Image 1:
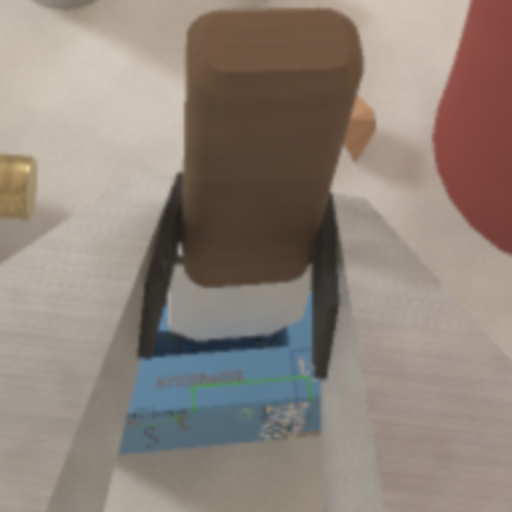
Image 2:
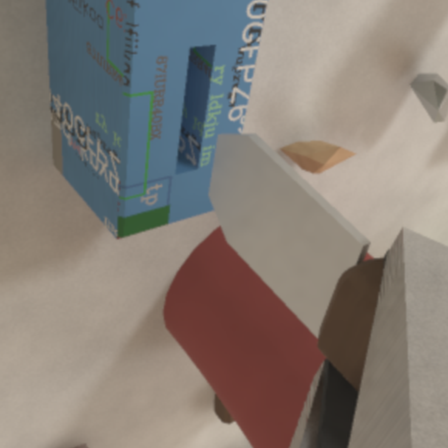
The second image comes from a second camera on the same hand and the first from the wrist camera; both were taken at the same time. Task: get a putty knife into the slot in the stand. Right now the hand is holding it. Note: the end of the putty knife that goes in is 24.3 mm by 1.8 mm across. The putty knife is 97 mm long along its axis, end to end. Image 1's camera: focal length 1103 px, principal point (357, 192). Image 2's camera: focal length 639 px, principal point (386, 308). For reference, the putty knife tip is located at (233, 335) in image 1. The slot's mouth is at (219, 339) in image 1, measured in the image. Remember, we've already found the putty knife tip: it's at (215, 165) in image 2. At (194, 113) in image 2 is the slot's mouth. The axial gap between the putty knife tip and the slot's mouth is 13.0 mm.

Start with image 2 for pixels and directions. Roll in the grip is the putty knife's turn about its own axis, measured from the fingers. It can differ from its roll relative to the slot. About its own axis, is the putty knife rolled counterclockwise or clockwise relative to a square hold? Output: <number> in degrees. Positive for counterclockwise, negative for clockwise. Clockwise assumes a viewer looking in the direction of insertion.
12
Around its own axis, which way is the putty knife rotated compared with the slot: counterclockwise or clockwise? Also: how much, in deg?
0 degrees
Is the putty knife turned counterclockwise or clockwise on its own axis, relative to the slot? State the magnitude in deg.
0 degrees
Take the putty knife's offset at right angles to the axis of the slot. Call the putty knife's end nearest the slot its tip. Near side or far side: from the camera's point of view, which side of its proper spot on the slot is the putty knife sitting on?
Near side
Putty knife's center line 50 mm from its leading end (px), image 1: (250, 220)
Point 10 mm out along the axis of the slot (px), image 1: (221, 321)
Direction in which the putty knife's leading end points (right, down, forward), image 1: [-0.15, 0.46, 0.88]
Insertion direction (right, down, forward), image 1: [-0.15, 0.46, 0.88]
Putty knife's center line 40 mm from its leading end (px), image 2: (357, 309)
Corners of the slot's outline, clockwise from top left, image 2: (189, 47), (216, 44), (198, 169), (175, 174)
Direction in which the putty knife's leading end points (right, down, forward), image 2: [-0.67, -0.66, 0.33]
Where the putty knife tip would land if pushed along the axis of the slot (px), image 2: (175, 125)
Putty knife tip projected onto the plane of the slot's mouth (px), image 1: (230, 357)
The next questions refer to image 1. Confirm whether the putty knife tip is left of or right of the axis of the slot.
Right
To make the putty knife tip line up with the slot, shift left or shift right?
Left
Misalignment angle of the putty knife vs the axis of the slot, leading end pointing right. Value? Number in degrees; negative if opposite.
0
